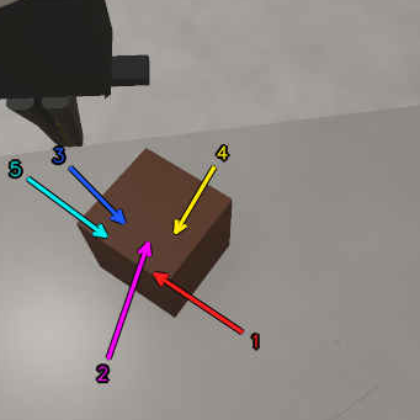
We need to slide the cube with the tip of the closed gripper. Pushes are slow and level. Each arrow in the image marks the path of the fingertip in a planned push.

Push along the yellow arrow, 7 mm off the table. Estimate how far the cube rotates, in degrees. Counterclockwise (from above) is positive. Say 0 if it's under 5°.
0

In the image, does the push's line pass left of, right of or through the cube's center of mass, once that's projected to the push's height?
Through it

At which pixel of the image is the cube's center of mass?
(160, 235)

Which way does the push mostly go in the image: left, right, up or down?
down

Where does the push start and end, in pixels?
From (213, 167) to (175, 231)
